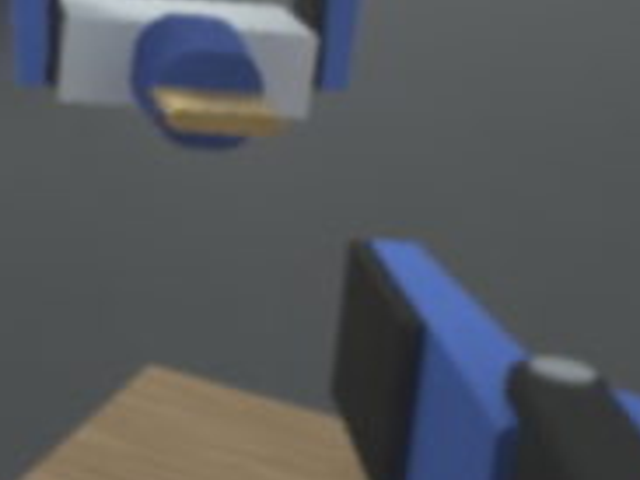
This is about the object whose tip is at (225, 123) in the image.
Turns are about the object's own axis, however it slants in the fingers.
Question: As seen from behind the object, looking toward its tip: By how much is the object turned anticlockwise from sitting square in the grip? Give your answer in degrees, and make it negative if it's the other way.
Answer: 3.4
